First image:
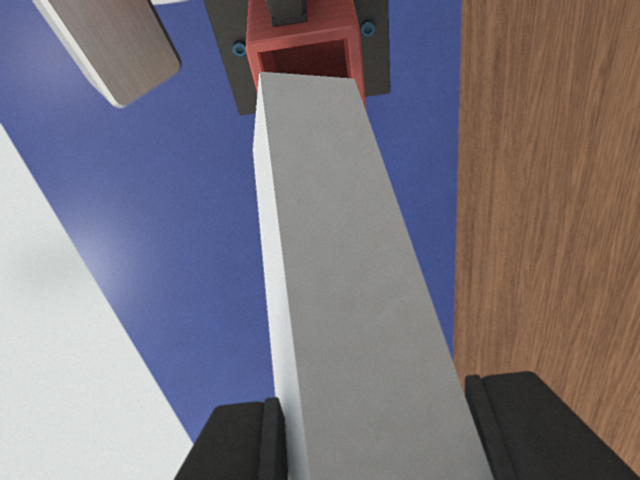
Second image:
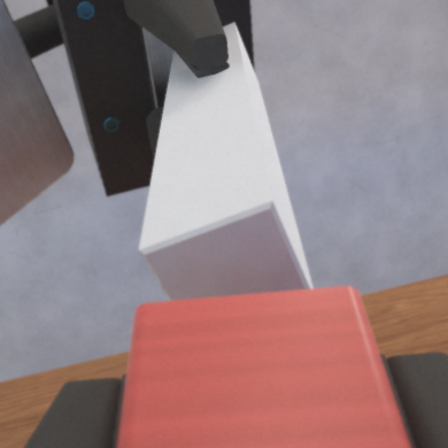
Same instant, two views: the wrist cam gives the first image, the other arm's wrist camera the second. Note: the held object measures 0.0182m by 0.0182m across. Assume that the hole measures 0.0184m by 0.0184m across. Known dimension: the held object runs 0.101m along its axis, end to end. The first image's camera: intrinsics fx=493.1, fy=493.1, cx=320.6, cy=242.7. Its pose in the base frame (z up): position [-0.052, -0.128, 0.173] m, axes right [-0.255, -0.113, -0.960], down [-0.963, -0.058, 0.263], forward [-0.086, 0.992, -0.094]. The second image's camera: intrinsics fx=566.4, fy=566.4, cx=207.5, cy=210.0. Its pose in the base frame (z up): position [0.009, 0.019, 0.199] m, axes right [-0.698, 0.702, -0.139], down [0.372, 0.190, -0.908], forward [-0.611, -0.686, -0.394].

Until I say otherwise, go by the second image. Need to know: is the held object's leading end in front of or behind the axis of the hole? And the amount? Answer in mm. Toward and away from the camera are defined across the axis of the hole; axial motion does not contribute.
2.2 mm in front

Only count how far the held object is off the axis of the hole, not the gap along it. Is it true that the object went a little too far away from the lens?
No

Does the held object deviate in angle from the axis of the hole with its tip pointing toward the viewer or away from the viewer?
Toward

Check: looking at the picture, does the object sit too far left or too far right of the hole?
Too far left

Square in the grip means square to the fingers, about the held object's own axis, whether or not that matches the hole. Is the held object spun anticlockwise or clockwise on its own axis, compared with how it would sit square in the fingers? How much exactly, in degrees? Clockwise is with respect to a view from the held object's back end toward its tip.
17° clockwise

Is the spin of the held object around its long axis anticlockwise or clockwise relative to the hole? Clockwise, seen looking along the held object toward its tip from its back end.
Clockwise

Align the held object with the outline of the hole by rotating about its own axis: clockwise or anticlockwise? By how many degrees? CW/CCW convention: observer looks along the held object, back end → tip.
17° anticlockwise
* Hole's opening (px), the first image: [310, 85]
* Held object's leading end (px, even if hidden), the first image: [301, 114]
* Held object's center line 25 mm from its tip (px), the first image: [318, 201]
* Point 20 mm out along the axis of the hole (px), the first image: [314, 144]
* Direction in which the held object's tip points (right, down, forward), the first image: [-0.15, -0.76, 0.64]
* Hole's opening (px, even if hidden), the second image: [251, 366]
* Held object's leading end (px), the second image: [231, 282]
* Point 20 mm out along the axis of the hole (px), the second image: [241, 255]
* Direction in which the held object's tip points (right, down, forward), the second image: [0.01, 0.50, -0.86]
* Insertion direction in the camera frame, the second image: [0.01, 0.58, -0.82]
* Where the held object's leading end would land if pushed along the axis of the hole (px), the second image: [236, 355]
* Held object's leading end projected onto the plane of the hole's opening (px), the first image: [299, 80]

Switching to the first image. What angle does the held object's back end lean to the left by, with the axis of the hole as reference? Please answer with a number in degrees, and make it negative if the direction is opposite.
-5

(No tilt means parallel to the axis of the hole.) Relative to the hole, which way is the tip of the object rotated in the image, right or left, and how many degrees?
Left, 5 degrees
